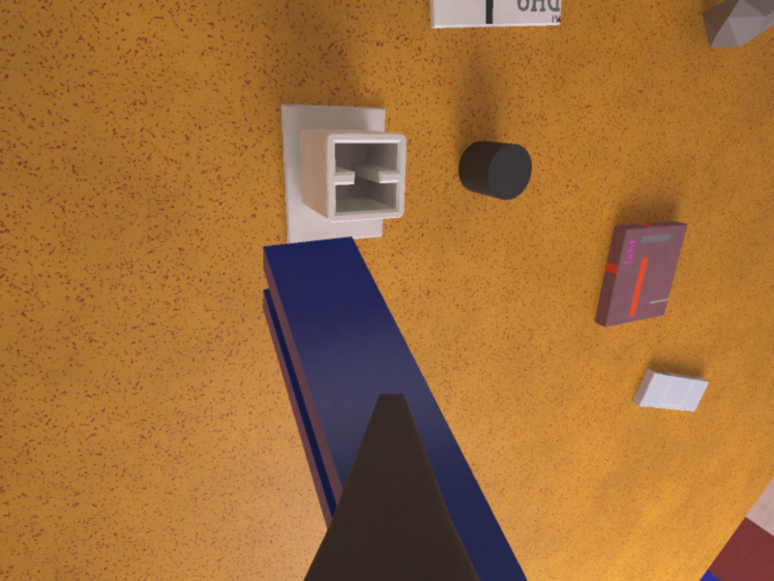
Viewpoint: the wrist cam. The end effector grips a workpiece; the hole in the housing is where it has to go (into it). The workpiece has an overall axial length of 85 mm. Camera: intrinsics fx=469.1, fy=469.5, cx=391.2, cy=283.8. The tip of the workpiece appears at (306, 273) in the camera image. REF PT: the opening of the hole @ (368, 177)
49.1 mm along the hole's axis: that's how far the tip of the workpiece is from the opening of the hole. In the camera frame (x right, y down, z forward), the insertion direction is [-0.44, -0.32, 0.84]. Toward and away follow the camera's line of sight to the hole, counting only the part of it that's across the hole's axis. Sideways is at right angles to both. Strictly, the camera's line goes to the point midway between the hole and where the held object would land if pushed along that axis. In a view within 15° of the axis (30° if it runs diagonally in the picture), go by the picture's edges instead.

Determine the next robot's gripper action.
Swing the workpiece's back end 22.6 degrees toward the top of the picture and 14.1 degrees toward the viewer, pivoting on its tip. Move the workpiece 34 mm toward the top of the picture and 24 mm away from the viewer. Then push it straight in.
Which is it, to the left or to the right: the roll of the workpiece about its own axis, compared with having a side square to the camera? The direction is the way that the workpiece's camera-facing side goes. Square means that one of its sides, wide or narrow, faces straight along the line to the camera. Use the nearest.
Right
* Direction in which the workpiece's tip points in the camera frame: [-0.38, -0.70, 0.60]
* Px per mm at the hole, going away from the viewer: 2.5
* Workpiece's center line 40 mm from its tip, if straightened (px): (368, 337)
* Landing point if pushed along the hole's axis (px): (265, 231)
